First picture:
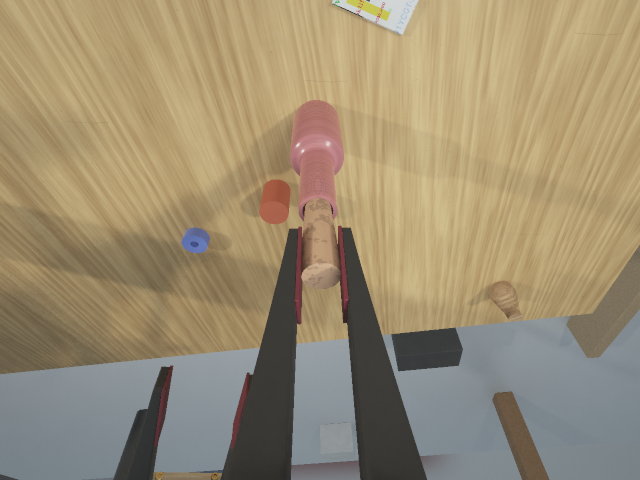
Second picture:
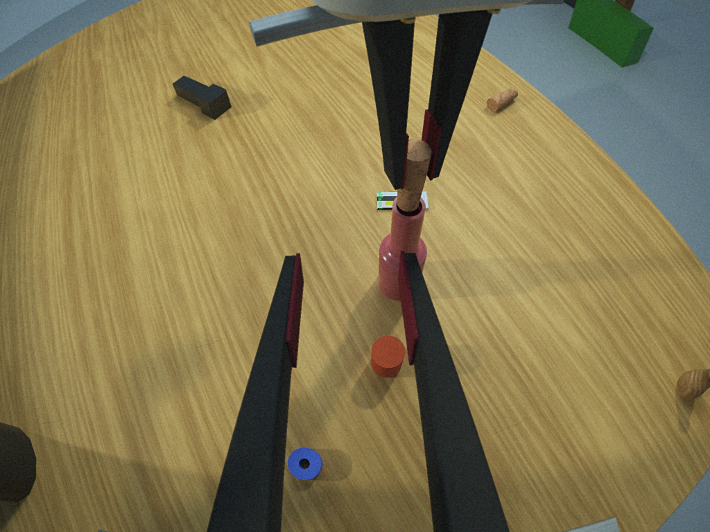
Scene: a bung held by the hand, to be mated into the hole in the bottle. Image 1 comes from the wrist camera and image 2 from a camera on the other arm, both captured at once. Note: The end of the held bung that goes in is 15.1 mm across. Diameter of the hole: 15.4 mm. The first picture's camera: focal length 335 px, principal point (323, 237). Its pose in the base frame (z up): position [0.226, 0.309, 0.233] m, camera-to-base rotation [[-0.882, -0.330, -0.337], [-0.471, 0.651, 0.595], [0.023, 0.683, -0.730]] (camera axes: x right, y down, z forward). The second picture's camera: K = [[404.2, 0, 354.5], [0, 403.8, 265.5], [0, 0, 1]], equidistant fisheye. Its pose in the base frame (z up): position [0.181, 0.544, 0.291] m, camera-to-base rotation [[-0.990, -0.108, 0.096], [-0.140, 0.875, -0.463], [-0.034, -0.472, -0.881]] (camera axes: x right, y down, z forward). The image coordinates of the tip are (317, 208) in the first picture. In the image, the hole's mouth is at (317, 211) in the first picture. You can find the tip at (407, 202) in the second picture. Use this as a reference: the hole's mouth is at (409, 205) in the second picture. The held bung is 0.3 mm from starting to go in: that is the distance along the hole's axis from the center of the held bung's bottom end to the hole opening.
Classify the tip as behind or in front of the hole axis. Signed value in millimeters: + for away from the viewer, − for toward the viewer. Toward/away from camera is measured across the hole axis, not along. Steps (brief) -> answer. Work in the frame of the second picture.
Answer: The second picture: tip at (407, 202), hole at (409, 205)
The first picture: tip at (317, 208), hole at (317, 211)
Let g be the gap along the axis, d the offset away from the second picture's camera, and s the offset to the right in the second picture
s ≈ -1.0 mm
In the second picture it looks 1.7 mm out along the axis: 0.6 g + 0.8 d = 1.7
In the first picture it looks -1.5 mm out along the axis: 0.62 g - 0.68 d + 0.39 s = -1.5
Solving: g = 0.3 mm, d = 1.9 mm
So: 1.9

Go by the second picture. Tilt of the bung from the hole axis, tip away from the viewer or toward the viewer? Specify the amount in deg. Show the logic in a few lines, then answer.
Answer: Tip at (407, 202)
30 mm back along its center line: (413, 168)
If it were straight, that would be at (412, 168)
The difference has a component of 0.5 px away from the viewer
At about 1.39 px/mm, that's 0.5 / 1.39 = 0.4 mm
Its tail end leans asin(0.4 / 30) = 1° that way, so its tip points toward the viewer
So: Toward, 1°

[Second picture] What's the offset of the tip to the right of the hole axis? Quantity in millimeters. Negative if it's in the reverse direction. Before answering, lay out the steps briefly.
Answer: Tip at (407, 202), hole at (409, 205)
Gap along the axis ≈ 0.3 mm
Pushed straight in, it lands at (407, 203)
Its miss has a component of 1.7 px to the left
Scale that way ≈ 1.71 px/mm
Offset = 1.7 / 1.71 = 1.0 mm
So: -1.0
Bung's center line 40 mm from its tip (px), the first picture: (321, 268)
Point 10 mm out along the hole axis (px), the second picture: (410, 195)
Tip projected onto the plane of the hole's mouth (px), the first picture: (317, 207)
